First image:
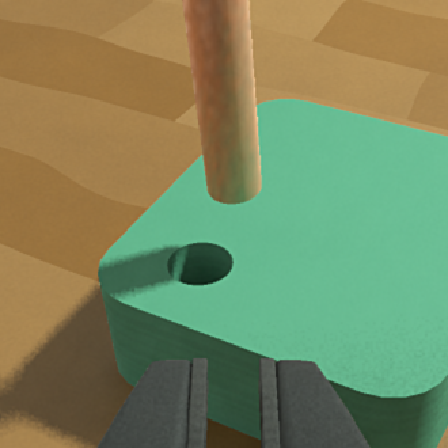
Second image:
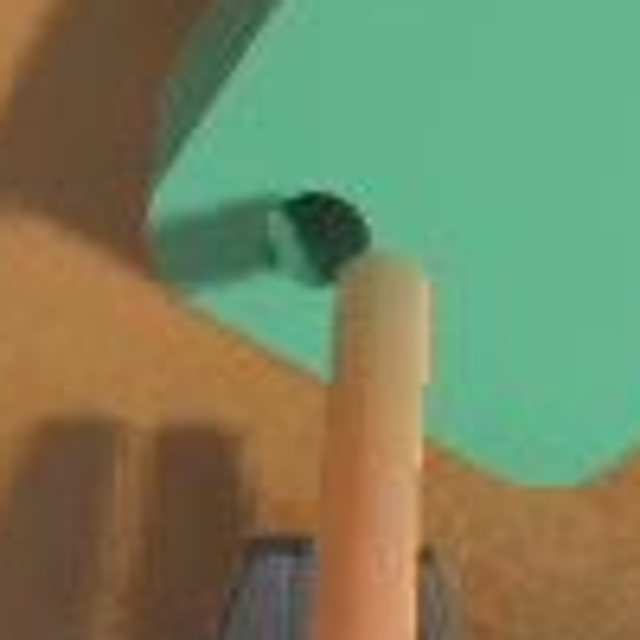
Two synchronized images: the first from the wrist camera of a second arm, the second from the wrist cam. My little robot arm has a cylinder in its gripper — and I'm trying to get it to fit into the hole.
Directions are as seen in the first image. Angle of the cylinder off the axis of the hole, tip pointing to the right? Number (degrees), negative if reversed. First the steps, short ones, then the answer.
Tip at (234, 186)
20 mm back along its center line: (221, 62)
If it were straight, that would be at (227, 58)
The difference has a component of 6.4 px to the left
At about 7.67 px/mm, that's 6.4 / 7.67 = 0.8 mm
Its rear end leans asin(0.8 / 20) = 2° that way, so its tip points to the right
Answer: 2

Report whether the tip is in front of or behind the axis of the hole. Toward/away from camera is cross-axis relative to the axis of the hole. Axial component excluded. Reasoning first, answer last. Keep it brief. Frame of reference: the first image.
The first image: tip at (234, 186), hole at (200, 263)
The second image: tip at (381, 289), hole at (315, 241)
Let g be the gap along the axis, d the offset away from the first image's camera, and s the offset to the right in the first image
s ≈ 6.0 mm
In the first image it looks 10.8 mm out along the axis: 0.76 g + 0.65 d - 0.02 s = 10.8
In the second image it looks 3.7 mm out along the axis: 0.58 g - 0.81 d - 0.01 s = 3.7
Solving: g = 11.4 mm, d = 3.5 mm
Answer: Behind

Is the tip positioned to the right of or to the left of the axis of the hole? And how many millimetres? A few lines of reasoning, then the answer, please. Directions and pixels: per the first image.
Tip at (234, 186), hole at (200, 263)
Gap along the axis ≈ 11.3 mm
Pushed straight in, it lands at (237, 246)
Its miss has a component of 38.3 px to the right
Scale that way ≈ 6.37 px/mm
Offset = 38.3 / 6.37 = 6.0 mm
Answer: Right, 6.0 mm

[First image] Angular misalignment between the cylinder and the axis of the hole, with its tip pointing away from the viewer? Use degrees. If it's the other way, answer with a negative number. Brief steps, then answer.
If it were straight, the cylinder would be seen about 55° from end-on
It's seen about 52° from end-on
Its rear end leans 55 - 52 = 3° toward the viewer, so its tip points away from the viewer
Answer: 3

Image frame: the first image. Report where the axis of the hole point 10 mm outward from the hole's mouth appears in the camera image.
(195, 211)

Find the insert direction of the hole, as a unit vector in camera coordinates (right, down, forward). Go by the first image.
[0.04, 0.66, 0.75]

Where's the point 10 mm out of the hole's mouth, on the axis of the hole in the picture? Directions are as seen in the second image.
(313, 310)

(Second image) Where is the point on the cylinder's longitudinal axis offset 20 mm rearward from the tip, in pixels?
(371, 455)

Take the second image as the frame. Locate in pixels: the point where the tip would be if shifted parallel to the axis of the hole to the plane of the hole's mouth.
(381, 210)

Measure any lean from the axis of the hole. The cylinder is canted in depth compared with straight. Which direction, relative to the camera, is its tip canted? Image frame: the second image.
Toward the camera

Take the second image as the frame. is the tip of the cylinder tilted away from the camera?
no
